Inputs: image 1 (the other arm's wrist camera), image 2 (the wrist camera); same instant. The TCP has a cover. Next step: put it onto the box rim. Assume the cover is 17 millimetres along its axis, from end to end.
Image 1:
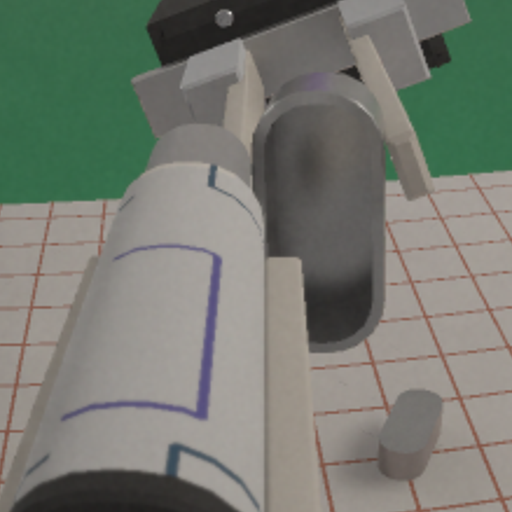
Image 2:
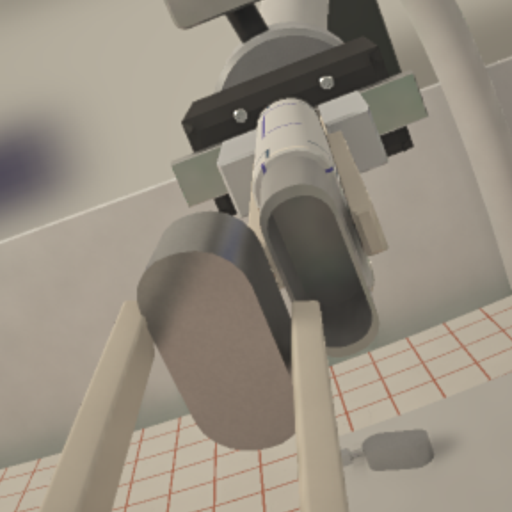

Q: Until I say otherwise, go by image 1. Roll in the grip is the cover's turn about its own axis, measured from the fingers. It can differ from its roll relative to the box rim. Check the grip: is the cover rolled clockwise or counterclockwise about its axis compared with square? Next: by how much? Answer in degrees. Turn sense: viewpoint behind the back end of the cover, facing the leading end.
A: Counterclockwise, 19°
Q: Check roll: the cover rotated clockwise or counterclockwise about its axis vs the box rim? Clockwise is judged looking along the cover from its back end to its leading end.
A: Clockwise
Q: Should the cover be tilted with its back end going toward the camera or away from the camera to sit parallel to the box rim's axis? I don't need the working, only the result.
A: Toward
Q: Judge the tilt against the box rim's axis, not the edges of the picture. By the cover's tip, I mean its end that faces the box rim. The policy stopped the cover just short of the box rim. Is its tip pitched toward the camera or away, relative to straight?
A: Its tip is pitched toward the camera.
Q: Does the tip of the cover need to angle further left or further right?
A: Further right
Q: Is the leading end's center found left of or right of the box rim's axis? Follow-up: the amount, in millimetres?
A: Right, 18.8 mm
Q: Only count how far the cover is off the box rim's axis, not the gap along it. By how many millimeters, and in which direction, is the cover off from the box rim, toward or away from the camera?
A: 0.9 mm toward the camera
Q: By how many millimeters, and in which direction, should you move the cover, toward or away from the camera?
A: 0.9 mm away from the camera
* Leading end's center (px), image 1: (319, 228)
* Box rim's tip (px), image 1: (201, 243)
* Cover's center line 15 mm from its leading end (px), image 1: (324, 200)
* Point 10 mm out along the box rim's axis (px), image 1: (205, 219)
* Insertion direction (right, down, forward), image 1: [0.00, 0.22, -0.97]
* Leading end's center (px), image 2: (233, 311)
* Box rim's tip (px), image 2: (321, 274)
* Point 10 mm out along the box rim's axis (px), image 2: (324, 295)
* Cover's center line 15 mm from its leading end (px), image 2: (223, 354)
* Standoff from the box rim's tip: 4.5 mm
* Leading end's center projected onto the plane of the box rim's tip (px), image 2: (234, 302)
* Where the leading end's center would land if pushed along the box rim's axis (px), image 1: (320, 239)
